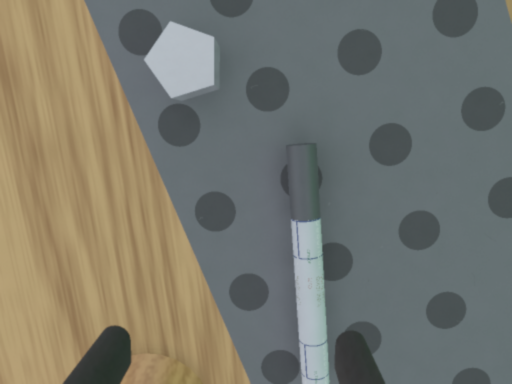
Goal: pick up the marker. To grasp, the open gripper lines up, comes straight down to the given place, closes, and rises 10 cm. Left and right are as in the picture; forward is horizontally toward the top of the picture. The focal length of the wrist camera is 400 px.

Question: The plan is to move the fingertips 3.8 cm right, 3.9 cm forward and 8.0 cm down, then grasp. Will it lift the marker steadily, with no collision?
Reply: Yes
